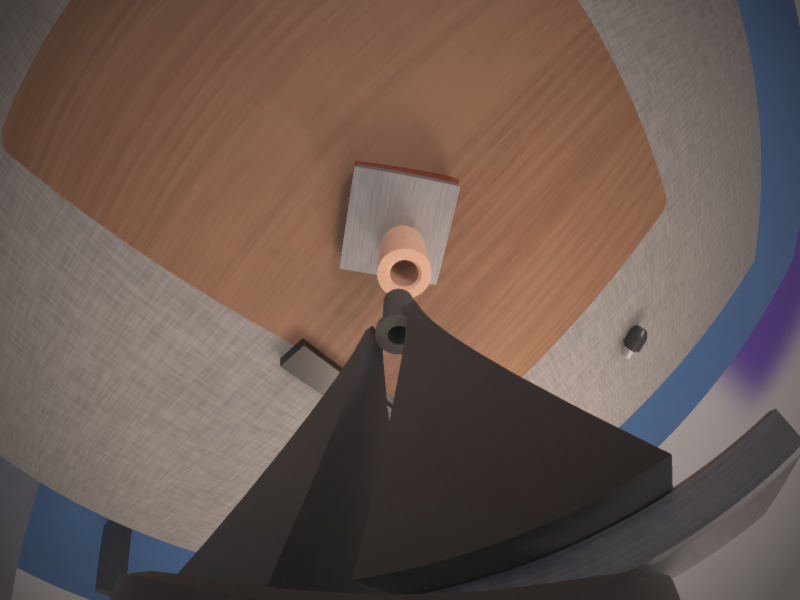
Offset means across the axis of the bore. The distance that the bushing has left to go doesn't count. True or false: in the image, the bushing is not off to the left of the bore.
False
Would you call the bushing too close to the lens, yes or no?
No
